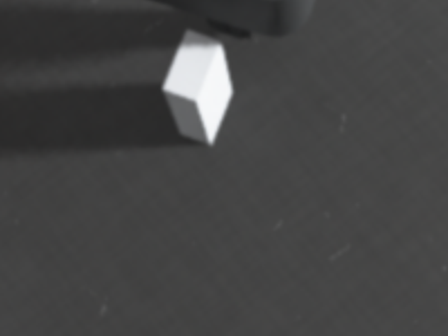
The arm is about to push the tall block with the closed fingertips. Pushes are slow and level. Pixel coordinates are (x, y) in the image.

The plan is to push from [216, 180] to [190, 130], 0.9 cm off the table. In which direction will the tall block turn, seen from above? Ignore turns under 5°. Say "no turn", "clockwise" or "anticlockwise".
clockwise
